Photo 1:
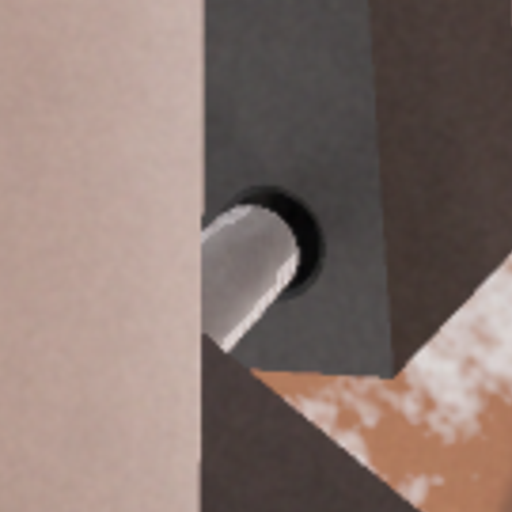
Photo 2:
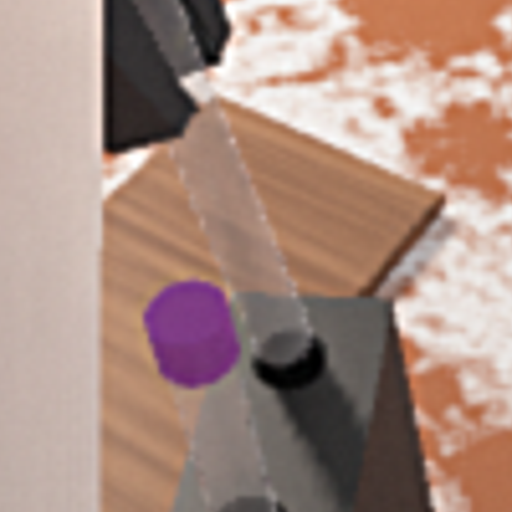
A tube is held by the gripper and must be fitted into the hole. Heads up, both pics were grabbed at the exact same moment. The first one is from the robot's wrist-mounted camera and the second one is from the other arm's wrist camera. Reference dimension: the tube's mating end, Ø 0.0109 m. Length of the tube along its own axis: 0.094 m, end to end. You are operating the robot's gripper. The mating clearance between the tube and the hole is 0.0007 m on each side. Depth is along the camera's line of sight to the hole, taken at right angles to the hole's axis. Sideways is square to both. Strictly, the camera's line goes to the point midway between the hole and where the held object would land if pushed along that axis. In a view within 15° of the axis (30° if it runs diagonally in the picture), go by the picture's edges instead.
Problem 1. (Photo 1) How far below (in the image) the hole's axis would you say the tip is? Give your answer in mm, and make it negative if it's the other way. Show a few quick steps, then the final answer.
Tip at [254, 249], hole at [269, 243]
Gap along the axis ≈ 4.7 mm
Pushed straight in, it lands at [269, 239]
Its miss has a component of 3.1 px toward the top of the picture
Scale that way ≈ 8.47 px/mm
Offset = 3.1 / 8.47 = 0.4 mm
Final answer: -0.4

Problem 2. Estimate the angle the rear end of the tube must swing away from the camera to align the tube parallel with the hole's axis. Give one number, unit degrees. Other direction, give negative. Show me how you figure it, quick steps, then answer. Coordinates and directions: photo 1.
If it were straight, the tube would be seen about 28° from end-on
It's seen about 22° from end-on
Its rear end leans 28 - 22 = 6° nearer to the camera, so its tip points further from the camera
Final answer: 6

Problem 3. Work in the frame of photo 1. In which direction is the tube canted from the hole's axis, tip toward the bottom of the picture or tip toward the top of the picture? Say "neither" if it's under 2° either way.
Up

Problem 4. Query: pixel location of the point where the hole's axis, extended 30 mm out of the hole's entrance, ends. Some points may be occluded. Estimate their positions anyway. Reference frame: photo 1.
[152, 316]

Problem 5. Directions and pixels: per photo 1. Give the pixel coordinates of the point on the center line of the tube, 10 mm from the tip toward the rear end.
[229, 273]

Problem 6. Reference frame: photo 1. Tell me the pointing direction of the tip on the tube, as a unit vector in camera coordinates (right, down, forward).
[0.28, -0.19, 0.94]

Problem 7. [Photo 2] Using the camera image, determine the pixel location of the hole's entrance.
[290, 359]

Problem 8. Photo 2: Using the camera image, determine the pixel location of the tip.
[284, 344]

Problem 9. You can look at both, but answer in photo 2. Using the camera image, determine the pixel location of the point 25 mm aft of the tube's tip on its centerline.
[242, 243]

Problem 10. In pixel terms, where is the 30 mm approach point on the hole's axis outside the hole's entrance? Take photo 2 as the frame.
[261, 242]

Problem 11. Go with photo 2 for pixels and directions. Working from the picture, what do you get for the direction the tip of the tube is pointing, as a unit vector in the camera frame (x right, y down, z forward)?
[0.33, 0.83, 0.44]

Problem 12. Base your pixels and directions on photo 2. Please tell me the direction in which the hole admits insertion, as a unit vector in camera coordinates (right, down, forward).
[0.21, 0.84, 0.51]

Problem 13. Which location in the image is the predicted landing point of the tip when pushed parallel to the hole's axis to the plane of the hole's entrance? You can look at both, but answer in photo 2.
[289, 361]
